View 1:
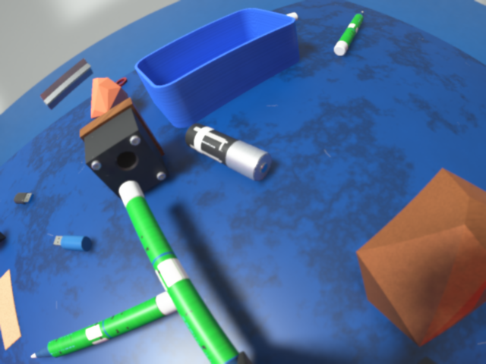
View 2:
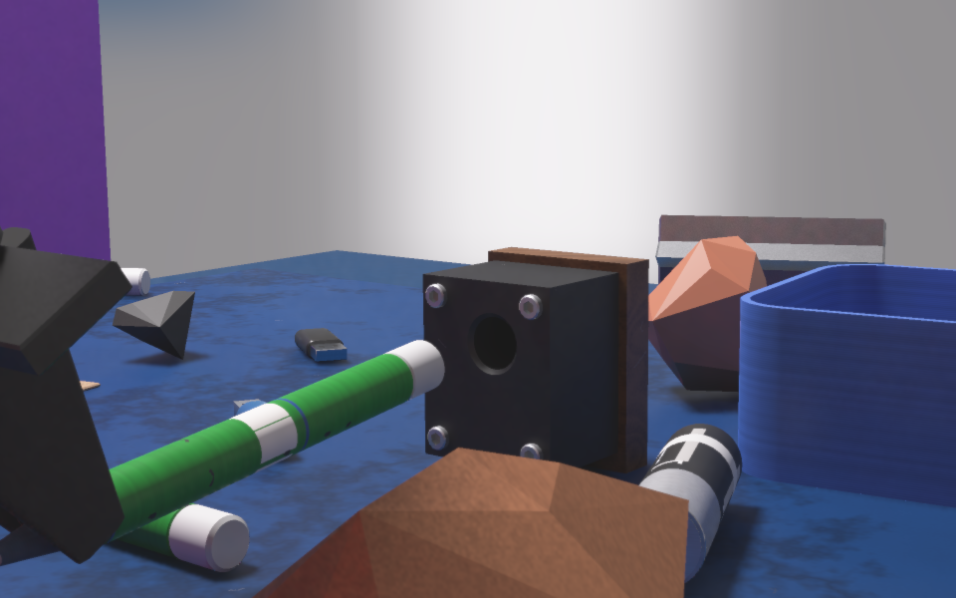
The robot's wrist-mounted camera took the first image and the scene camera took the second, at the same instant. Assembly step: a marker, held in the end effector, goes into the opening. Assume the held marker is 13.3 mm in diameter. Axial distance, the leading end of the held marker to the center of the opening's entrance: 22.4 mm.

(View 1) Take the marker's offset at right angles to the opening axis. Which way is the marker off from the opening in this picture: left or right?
left
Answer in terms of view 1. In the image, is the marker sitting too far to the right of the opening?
No
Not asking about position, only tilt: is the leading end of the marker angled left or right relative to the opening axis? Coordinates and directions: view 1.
Left
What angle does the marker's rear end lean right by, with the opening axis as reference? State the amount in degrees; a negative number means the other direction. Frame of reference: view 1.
+6.6
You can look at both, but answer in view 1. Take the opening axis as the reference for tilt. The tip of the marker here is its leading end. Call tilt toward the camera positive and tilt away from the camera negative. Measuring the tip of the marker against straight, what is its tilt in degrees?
+2.4°
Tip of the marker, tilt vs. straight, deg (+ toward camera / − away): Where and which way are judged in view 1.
2.4°
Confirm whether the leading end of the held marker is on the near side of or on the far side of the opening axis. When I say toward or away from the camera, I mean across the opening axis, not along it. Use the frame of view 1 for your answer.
Far side
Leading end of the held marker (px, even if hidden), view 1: (128, 188)
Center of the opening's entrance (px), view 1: (126, 161)
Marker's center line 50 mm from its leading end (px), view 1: (158, 250)
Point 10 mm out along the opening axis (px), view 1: (129, 170)
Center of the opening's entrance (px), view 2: (492, 343)
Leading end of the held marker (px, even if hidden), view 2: (425, 364)
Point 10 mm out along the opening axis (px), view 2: (468, 349)
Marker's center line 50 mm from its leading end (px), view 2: (303, 418)
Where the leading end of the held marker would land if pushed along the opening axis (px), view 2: (478, 350)
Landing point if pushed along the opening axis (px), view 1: (123, 166)
